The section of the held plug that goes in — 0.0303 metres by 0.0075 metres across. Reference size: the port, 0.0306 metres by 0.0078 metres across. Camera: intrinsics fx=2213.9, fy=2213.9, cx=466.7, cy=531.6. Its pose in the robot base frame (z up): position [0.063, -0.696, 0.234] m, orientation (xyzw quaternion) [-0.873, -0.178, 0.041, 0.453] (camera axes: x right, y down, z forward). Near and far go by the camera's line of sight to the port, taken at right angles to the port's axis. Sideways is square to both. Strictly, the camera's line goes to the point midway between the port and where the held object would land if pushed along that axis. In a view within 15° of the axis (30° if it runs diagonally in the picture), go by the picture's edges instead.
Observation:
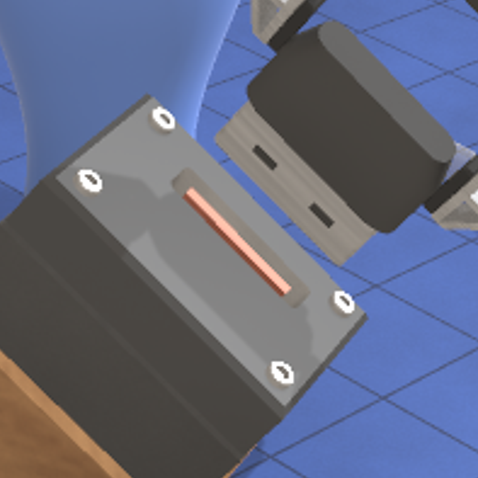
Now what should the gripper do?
It's lined up and straight, so slide it straight in.

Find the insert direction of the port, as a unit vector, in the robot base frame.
[-0.60, 0.00, -0.80]

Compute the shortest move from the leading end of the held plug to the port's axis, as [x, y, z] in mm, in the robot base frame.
[0.0, -0.1, 0.0]

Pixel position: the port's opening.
(241, 238)

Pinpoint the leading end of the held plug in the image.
(284, 195)

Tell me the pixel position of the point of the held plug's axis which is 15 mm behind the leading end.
(336, 143)

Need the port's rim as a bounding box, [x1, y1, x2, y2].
[167, 165, 312, 311]

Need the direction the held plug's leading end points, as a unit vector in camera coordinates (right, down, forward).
[-0.63, 0.49, 0.61]

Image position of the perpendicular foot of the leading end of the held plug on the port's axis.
(284, 195)

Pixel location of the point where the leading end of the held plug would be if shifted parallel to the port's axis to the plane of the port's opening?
(241, 238)
